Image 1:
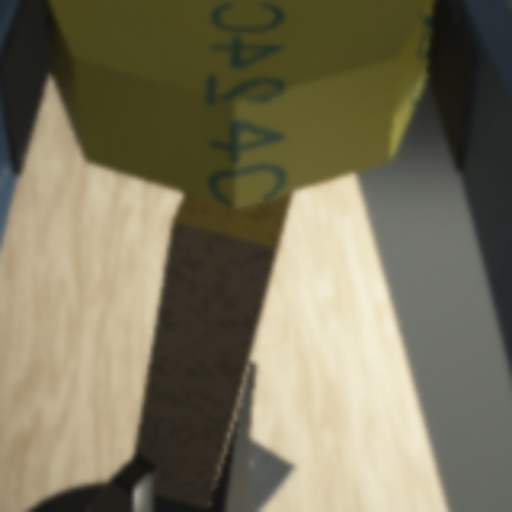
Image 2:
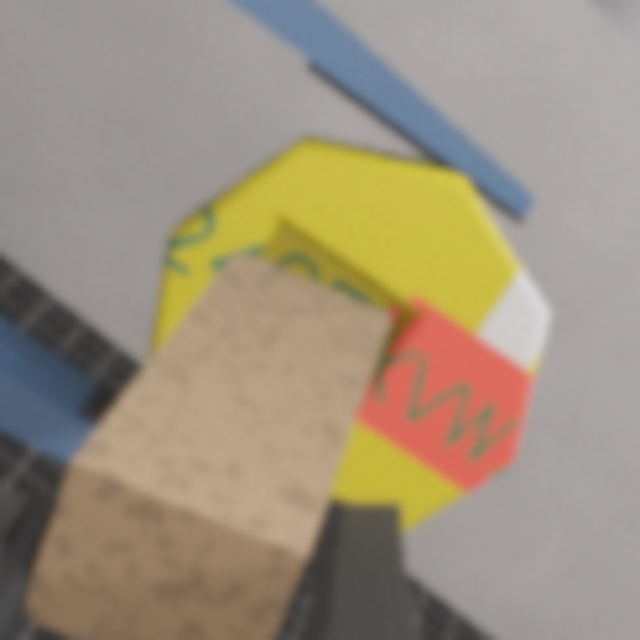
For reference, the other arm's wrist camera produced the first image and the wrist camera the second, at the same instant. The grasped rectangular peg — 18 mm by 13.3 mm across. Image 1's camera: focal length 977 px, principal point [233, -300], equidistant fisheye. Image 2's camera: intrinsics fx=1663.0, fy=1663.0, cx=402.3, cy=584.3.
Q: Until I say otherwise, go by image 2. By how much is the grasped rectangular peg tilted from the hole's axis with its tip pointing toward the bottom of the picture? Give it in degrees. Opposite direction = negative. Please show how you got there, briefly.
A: Tip at [292, 338]
50 mm back along its center line: [202, 509]
If it were straight, that would be at [273, 447]
The difference has a component of 63.1 px toward the bottom of the picture
At about 11.99 px/mm, that's 63.1 / 11.99 = 5.3 mm
Its rear end leans asin(5.3 / 50) = 6° that way, so its tip points toward the top of the picture
Answer: -6
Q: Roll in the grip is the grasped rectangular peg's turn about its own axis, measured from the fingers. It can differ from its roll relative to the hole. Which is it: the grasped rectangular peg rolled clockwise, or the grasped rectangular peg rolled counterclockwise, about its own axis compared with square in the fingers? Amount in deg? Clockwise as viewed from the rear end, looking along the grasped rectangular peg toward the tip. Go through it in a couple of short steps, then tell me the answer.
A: Across its tip, its midline runs from [215, 305] to [369, 370]
Square in the fingers, that would run from [211, 334] to [375, 342]
So it's rolled about 21° clockwise
Answer: Clockwise, 21°
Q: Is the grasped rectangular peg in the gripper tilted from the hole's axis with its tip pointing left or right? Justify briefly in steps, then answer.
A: Tip at [292, 338]
50 mm back along its center line: [202, 509]
If it were straight, that would be at [273, 447]
The difference has a component of 74.0 px left
At about 12.4 px/mm, that's 74.0 / 12.4 = 6.0 mm
Its rear end leans asin(6.0 / 50) = 7° that way, so its tip points right
Answer: Right
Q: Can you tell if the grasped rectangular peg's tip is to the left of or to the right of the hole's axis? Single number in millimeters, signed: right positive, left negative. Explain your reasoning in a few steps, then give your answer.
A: Tip at [292, 338], hole at [313, 321]
Gap along the axis ≈ 12.7 mm
Pushed straight in, it lands at [296, 319]
Its miss has a component of 16.8 px left
Scale that way ≈ 8.63 px/mm
Offset = 16.8 / 8.63 = 1.9 mm
Answer: -1.9
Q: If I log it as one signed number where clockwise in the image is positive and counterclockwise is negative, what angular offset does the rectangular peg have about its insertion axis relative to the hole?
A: -12°
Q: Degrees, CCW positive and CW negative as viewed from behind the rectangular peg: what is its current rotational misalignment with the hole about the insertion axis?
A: 12°
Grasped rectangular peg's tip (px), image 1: [240, 190]
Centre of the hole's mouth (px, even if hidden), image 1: [246, 106]
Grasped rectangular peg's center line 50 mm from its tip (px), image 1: [192, 409]
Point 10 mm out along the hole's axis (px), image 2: [311, 336]
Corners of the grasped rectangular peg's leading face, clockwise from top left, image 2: [236, 249], [392, 315], [347, 423], [195, 360]
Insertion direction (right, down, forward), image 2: [-0.03, -0.32, 0.95]
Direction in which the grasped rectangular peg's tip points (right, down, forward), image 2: [0.09, -0.41, 0.91]
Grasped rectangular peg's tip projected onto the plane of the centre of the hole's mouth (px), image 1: [239, 115]
